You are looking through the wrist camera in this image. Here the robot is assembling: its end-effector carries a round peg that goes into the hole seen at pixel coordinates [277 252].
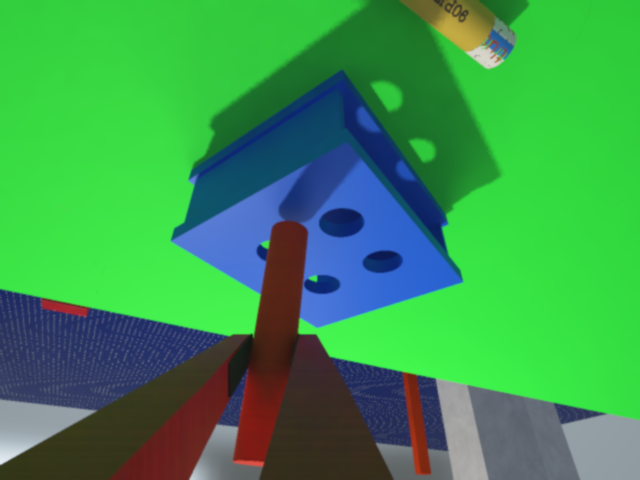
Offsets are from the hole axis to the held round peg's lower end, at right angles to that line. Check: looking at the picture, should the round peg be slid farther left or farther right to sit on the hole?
Farther left
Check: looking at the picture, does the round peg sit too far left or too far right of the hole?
Too far right
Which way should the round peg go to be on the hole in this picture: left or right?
left
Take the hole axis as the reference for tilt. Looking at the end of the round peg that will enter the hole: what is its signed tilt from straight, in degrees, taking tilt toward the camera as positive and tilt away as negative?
3.6°
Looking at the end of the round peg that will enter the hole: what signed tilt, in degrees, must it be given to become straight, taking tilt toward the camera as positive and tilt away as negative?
-3.6°
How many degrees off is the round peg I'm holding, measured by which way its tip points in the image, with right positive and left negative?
3.4°
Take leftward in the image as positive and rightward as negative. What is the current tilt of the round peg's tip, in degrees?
-3.4°
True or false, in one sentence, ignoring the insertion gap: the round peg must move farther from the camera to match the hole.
True, it must move farther from the camera.
